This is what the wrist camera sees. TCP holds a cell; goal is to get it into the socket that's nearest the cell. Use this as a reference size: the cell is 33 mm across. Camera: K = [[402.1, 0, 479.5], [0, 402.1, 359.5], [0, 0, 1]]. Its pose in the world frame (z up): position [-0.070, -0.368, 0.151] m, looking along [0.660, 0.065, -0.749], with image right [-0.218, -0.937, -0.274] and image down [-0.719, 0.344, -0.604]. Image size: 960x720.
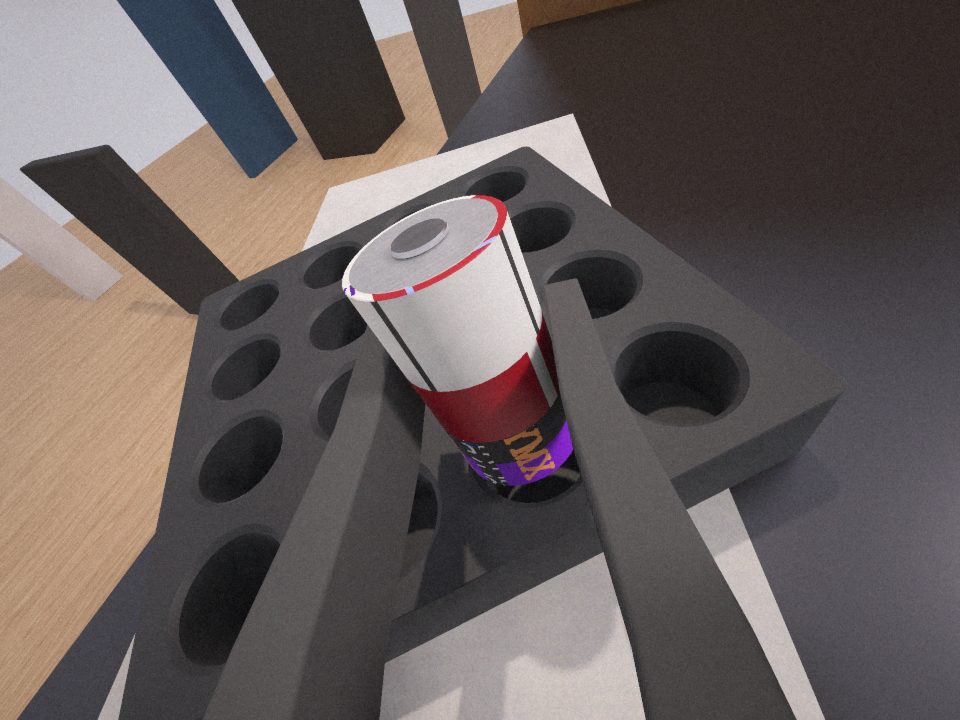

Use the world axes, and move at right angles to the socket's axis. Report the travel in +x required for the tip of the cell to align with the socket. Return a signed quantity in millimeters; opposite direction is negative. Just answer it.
-1

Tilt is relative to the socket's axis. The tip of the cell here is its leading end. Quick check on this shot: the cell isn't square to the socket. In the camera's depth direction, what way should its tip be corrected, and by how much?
Away from the camera, 9°

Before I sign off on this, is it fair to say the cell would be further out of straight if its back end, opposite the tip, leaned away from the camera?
Yes

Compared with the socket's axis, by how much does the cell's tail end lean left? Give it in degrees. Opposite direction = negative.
3

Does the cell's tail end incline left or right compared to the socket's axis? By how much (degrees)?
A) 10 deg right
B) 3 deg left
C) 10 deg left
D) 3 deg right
B

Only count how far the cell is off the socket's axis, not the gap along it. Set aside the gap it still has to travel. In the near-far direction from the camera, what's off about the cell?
It's too far from the camera.

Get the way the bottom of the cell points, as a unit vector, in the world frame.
[-0.15, -0.06, -0.99]

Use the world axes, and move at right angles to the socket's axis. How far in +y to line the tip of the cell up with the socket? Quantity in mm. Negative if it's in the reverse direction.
-1

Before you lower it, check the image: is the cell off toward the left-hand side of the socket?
Yes

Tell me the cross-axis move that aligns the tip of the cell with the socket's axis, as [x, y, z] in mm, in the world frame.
[-0.7, -1.2, 0.0]
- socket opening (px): (528, 442)
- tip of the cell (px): (520, 431)
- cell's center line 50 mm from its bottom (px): (445, 289)
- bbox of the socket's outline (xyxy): [473, 393, 588, 500]
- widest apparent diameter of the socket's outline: 116 px
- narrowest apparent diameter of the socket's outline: 105 px
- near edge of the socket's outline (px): (551, 495)
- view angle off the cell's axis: 39 deg
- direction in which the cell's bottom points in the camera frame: [0.36, 0.68, 0.64]
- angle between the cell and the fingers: 98 deg
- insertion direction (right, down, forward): [0.27, 0.60, 0.75]
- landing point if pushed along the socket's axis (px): (524, 441)
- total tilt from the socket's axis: 9 deg
